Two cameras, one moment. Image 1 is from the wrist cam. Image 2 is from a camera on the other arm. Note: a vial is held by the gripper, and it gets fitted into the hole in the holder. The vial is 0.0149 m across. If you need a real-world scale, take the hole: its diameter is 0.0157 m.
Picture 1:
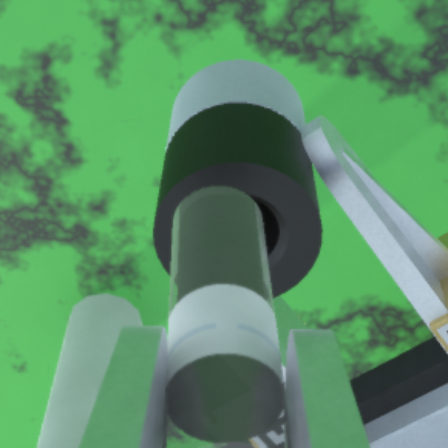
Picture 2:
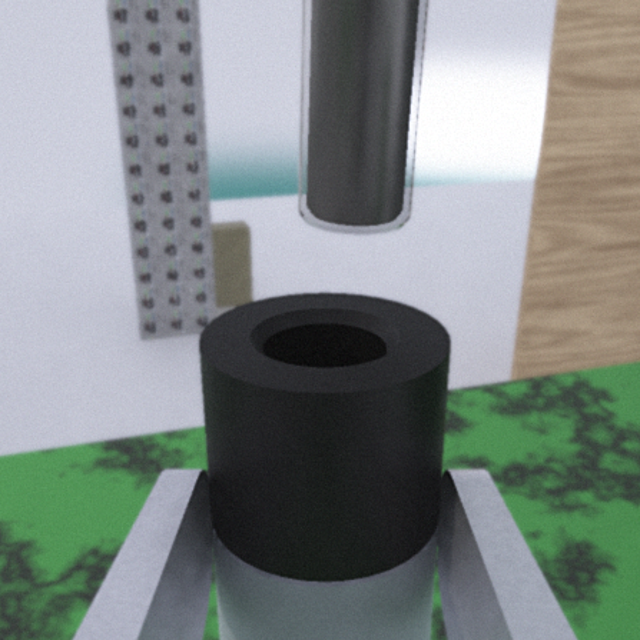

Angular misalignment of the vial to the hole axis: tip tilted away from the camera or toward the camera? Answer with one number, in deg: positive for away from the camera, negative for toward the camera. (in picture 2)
2
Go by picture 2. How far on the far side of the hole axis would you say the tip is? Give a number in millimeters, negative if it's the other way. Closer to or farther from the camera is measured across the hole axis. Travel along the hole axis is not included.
10.9
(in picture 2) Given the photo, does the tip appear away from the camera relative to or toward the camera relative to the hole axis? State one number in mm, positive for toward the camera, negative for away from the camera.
-10.9
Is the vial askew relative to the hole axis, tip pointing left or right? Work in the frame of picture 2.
Left
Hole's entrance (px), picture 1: [237, 237]
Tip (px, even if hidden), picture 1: [217, 221]
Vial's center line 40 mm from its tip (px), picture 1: [224, 392]
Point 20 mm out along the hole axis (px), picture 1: [237, 303]
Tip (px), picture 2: [354, 219]
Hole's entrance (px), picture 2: [325, 335]
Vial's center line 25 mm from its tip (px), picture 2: [364, 15]
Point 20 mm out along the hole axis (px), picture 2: [325, 176]
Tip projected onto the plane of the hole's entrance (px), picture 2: [352, 304]
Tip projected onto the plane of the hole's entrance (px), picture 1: [219, 185]
